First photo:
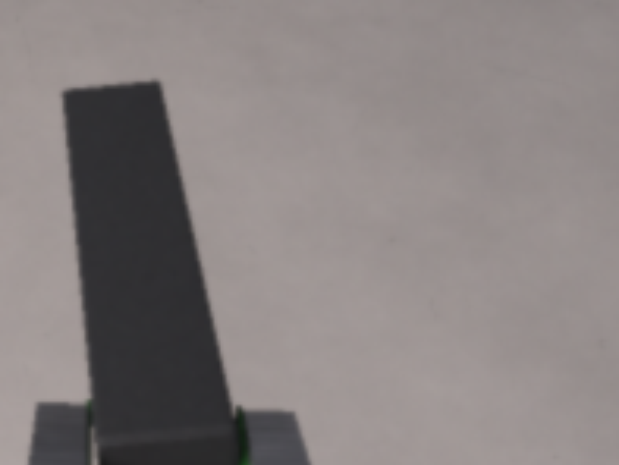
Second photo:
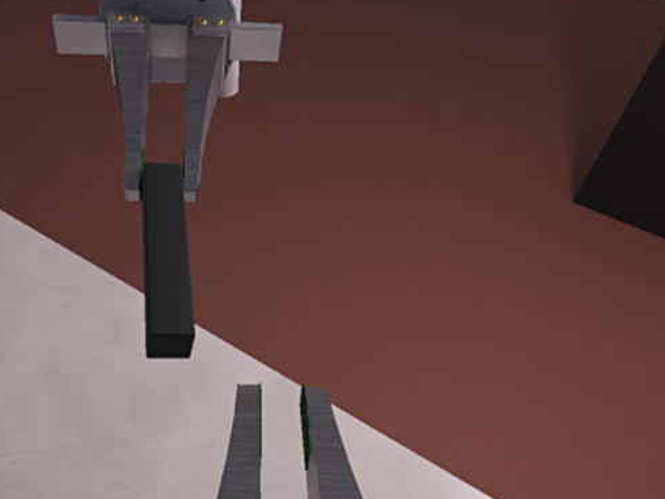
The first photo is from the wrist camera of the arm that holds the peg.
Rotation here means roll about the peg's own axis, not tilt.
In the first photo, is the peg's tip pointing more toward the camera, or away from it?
Away

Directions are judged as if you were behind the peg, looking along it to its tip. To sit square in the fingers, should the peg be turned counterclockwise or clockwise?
Clockwise
